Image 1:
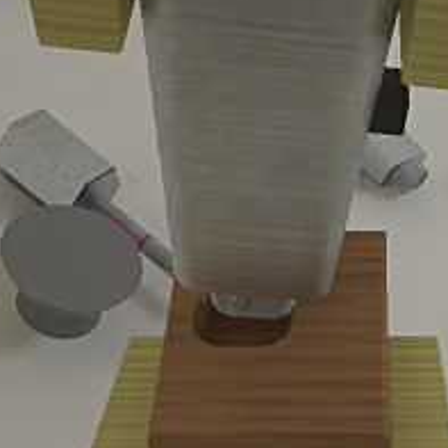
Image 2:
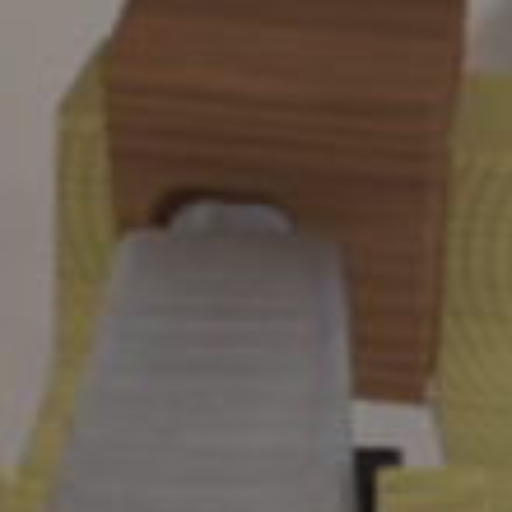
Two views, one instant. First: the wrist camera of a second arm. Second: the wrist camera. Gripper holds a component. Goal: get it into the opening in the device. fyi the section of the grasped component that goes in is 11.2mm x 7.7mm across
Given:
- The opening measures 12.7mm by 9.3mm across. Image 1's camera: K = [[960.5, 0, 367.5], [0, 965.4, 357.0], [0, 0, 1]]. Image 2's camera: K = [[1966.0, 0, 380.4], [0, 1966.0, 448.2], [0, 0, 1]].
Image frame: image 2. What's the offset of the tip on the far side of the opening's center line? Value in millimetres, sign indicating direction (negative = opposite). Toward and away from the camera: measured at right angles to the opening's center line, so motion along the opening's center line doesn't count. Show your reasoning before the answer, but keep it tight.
Image 2: tip at (232,236), opening at (221,233)
Image 1: tip at (252,296), opening at (242,317)
Let g be the gap along the axis, d the offset away from image 2's camera, and s the offset to the right in image 2
s ≈ 1.0 mm
In image 2 it looks 0.0 mm out along the axis: 0.62 g + 0.78 d = 0.0
In image 1 it looks 2.5 mm out along the axis: 0.65 g - 0.68 d - 0.35 s = 2.5
Solving: g = 2.4 mm, d = -1.9 mm
=> -1.9
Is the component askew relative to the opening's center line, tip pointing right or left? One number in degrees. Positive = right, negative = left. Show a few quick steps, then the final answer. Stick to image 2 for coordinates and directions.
Tip at (232,236)
30 mm back along its center line: (210,458)
If it were straight, that would be at (161,458)
The difference has a component of 46.0 px right
At about 12.48 px/mm, that's 46.0 / 12.48 = 3.7 mm
Its rear end leans asin(3.7 / 30) = 7° that way, so its tip points left
=> -7
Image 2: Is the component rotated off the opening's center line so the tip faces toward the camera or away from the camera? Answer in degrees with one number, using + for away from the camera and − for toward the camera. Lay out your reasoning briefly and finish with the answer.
If it were straight, the component would be seen about 39° from end-on
It's seen about 36° from end-on
Its rear end leans 39 - 36 = 3° toward the camera, so its tip points away from the camera
=> 3
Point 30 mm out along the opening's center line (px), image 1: (215,144)
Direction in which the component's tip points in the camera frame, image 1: [-0.13, 0.61, 0.78]
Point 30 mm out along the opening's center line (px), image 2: (151,451)
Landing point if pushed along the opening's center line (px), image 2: (237,221)
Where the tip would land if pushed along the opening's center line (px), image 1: (254,308)
